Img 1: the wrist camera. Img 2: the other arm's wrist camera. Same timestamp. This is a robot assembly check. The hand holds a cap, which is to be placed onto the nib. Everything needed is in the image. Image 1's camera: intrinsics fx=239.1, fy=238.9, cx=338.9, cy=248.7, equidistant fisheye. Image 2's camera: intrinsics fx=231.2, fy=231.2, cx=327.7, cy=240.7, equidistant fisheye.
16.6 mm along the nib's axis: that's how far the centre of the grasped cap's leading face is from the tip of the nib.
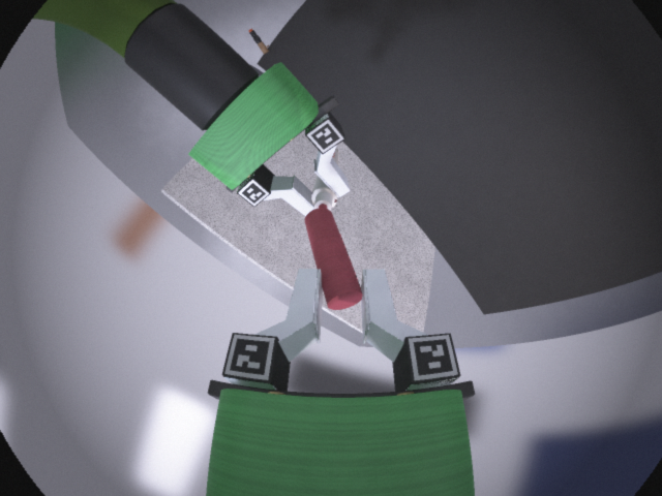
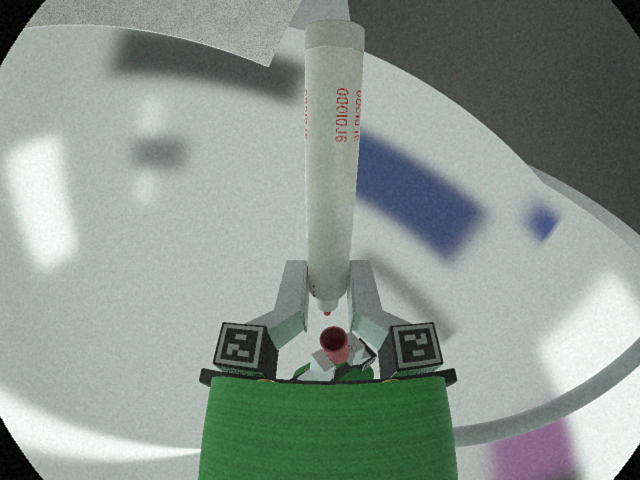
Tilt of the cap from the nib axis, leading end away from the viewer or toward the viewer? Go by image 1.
Toward
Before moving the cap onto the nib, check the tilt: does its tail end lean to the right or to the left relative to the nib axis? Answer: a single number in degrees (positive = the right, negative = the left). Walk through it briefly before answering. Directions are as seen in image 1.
Leading end at (318, 218)
50 mm back along its center line: (343, 296)
If it were straight, that would be at (308, 287)
The difference has a component of 37.4 px to the right
At about 2.39 px/mm, that's 37.4 / 2.39 = 15.6 mm
Its tail end leans asin(15.6 / 50) = 18° that way, so its leading end points to the left
Final answer: 18
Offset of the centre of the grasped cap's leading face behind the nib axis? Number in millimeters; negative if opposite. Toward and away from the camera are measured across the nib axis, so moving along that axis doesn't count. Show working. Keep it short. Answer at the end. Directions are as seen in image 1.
Image 1: leading end at (318, 218), nib at (322, 213)
Image 2: leading end at (333, 339), nib at (327, 313)
Let g be the gap along the axis, d the offset away from image 1's camera, and s the offset to the right in image 1
s ≈ -1.6 mm
In image 1 it looks 2.8 mm out along the axis: 0.53 g + 0.85 d + 0.01 s = 2.8
In image 2 it looks 15.1 mm out along the axis: 0.63 g - 0.54 d - 0.56 s = 15.1
Solving: g = 16.5 mm, d = -7.0 mm
Final answer: -7.0
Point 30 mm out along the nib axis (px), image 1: (318, 243)
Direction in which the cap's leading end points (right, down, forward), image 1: [-0.27, -0.76, 0.59]
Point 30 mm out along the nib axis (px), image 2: (326, 342)
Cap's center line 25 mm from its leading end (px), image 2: (336, 347)
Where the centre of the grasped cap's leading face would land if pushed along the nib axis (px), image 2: (334, 322)
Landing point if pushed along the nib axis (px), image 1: (321, 203)
